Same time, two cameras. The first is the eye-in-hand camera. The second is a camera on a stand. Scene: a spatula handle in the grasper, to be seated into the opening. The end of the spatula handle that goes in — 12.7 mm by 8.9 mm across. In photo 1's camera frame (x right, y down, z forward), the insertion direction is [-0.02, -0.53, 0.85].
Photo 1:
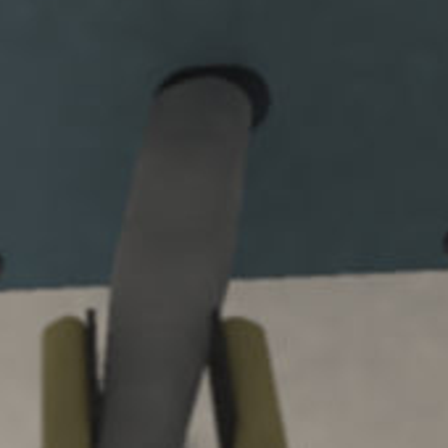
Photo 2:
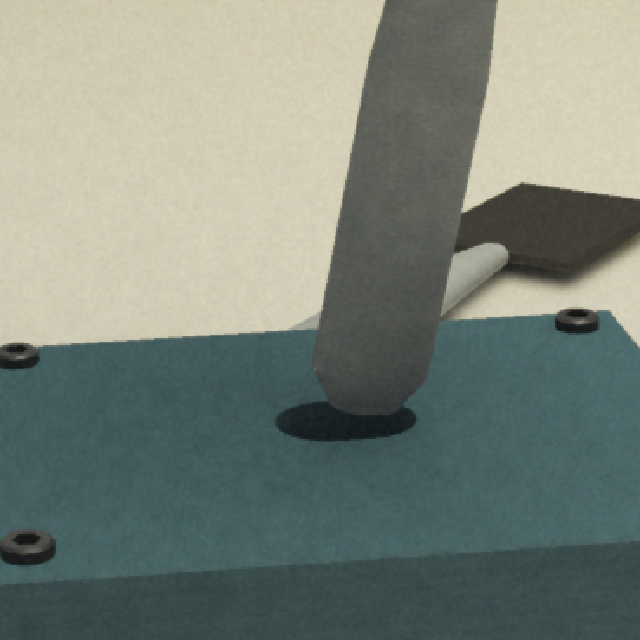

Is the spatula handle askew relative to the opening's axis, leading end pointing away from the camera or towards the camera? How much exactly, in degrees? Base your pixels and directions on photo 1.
Away, 2 degrees
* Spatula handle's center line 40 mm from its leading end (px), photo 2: (435, 33)
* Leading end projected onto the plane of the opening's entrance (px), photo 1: (201, 85)
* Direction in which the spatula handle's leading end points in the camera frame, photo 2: [-0.15, 0.93, 0.33]
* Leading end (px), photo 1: (203, 96)
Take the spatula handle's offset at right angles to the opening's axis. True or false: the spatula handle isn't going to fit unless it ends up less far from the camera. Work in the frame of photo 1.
False
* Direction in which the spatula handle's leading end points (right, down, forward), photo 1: [0.17, -0.52, 0.83]
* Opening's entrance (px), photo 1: (212, 103)
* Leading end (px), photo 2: (362, 404)
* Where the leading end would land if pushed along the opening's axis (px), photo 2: (363, 428)
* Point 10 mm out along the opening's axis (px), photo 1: (220, 146)
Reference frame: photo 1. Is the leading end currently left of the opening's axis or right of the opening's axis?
Left
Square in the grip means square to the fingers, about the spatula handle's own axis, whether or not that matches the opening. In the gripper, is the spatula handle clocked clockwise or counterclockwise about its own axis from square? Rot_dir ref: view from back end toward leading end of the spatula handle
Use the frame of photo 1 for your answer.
Counterclockwise
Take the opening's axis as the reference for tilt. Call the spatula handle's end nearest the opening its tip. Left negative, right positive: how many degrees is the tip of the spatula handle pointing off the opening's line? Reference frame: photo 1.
11°
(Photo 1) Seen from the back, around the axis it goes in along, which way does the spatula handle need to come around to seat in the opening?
Clockwise
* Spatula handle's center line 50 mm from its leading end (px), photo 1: (153, 366)
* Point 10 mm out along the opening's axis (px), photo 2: (344, 331)
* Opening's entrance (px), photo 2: (345, 419)
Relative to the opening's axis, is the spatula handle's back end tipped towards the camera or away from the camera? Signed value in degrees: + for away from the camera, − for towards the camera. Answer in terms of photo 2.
1
